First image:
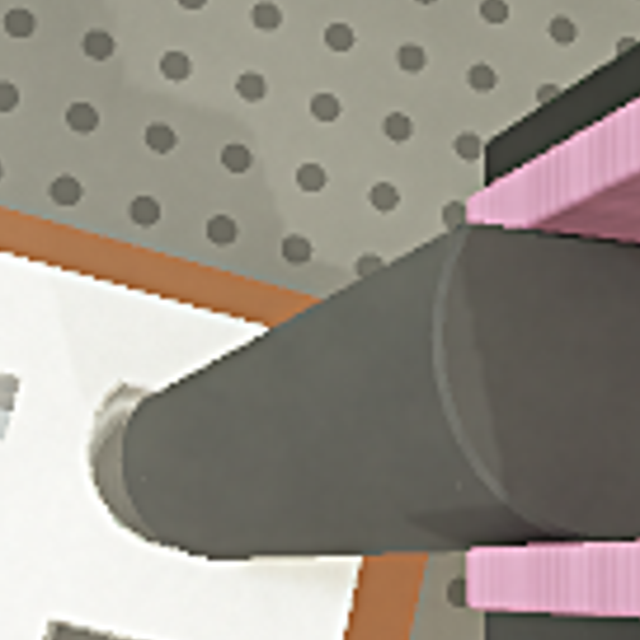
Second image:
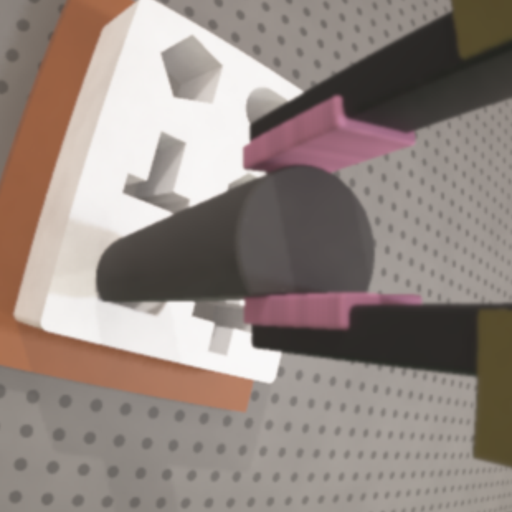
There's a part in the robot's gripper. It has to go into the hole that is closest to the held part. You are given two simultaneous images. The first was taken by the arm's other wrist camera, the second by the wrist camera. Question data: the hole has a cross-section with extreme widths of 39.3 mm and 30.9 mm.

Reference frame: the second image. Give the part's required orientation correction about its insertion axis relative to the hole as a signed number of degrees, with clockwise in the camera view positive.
14°
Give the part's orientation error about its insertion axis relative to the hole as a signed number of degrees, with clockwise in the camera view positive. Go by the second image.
-14°
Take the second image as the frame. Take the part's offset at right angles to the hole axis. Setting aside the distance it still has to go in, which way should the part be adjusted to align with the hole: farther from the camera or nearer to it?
Farther
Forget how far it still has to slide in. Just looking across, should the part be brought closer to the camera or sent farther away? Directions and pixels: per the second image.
farther away
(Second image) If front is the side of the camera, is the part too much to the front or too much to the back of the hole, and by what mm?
Too much to the front, 5.5 mm.
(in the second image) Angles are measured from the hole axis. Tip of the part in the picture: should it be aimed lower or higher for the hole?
higher
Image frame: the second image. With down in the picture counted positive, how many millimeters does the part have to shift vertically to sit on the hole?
3.3 mm
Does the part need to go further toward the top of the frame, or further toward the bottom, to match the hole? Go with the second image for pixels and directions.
Further toward the bottom
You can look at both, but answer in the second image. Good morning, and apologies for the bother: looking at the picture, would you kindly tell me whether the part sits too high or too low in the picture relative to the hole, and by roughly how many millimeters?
Too high, by 3.3 mm
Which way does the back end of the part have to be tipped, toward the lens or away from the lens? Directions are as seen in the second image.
Away from the lens
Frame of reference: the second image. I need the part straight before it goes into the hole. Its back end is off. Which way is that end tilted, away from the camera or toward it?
Toward the camera.
